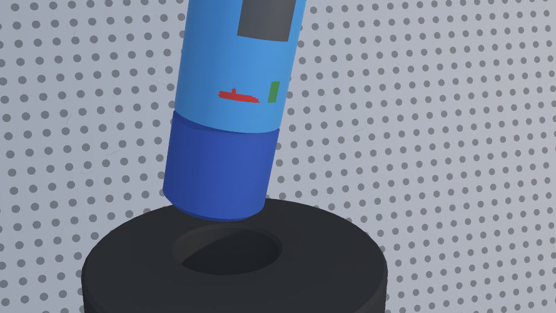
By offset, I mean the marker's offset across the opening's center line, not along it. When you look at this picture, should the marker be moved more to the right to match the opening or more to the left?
right
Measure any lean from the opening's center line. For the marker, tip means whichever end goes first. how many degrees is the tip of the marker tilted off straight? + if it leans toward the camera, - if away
-3°
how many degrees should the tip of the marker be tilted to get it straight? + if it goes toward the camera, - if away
+3°
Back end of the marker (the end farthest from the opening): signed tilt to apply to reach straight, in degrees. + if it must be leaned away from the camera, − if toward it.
3°
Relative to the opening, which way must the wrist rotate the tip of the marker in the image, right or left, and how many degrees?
Right, 10 degrees
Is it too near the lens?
Yes
